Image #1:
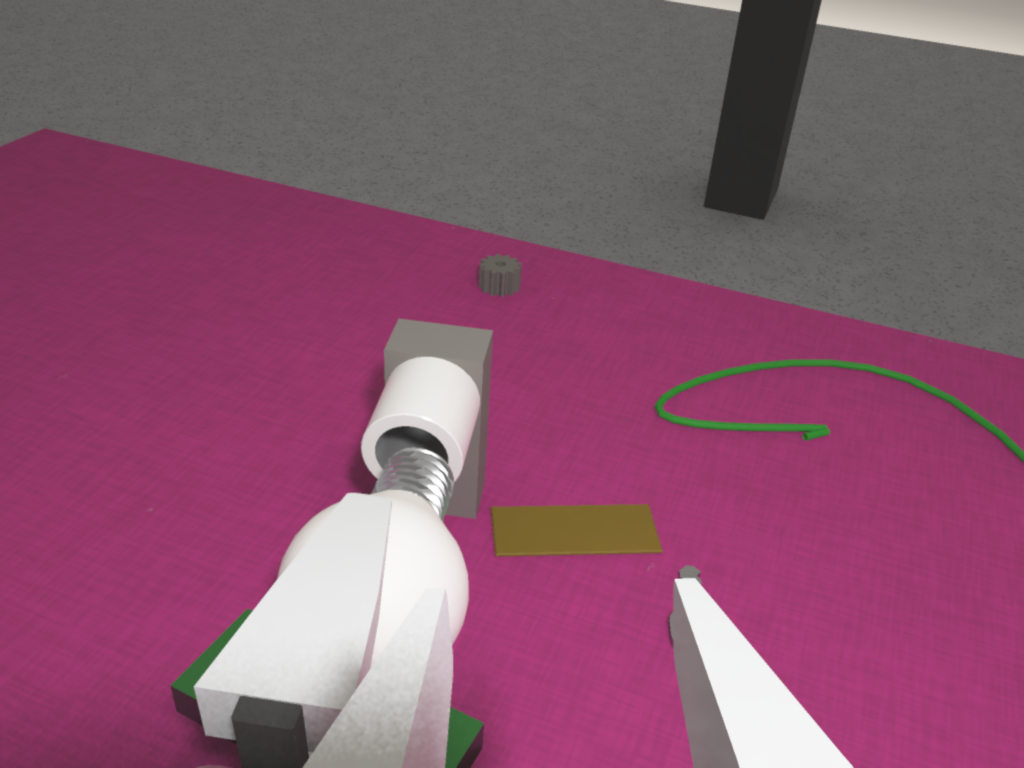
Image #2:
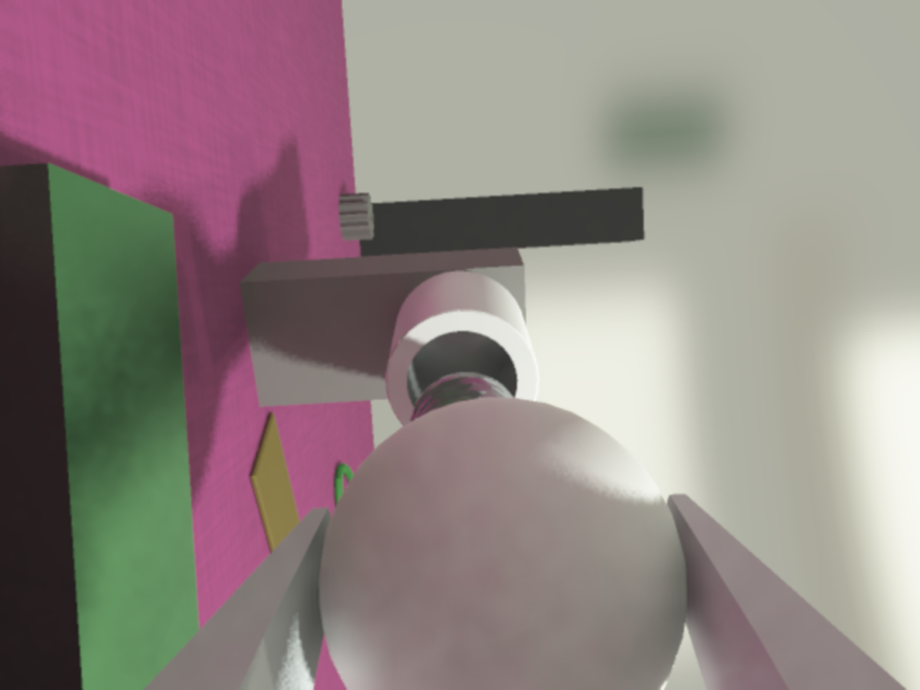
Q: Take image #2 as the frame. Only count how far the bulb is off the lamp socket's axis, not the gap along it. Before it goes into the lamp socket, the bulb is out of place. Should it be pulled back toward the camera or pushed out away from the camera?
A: Pulled back

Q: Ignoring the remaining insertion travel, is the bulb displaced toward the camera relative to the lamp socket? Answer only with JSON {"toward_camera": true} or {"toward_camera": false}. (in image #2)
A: {"toward_camera": false}

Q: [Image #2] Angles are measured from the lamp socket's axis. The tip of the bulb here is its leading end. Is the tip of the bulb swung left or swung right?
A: It's swung left.
